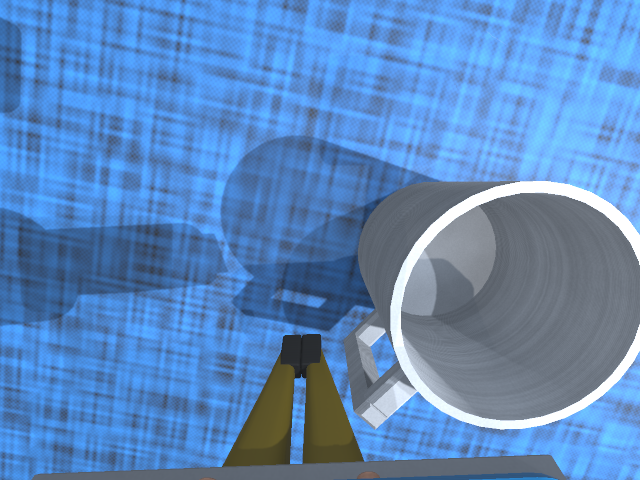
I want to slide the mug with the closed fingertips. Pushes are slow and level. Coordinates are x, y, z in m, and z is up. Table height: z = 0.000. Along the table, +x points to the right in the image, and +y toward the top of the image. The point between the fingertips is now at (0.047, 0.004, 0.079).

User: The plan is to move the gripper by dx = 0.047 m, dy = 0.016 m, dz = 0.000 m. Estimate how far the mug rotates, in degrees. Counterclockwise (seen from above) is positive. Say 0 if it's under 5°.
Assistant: -6

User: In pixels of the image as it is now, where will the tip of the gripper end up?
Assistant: (428, 301)

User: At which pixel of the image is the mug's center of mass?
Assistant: (445, 278)

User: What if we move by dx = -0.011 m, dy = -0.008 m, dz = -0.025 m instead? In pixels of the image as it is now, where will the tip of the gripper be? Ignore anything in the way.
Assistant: (282, 330)

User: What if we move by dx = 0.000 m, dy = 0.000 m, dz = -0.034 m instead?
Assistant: (306, 306)

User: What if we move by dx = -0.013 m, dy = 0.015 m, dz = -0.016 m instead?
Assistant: (273, 289)

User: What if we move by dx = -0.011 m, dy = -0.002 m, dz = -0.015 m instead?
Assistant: (277, 329)
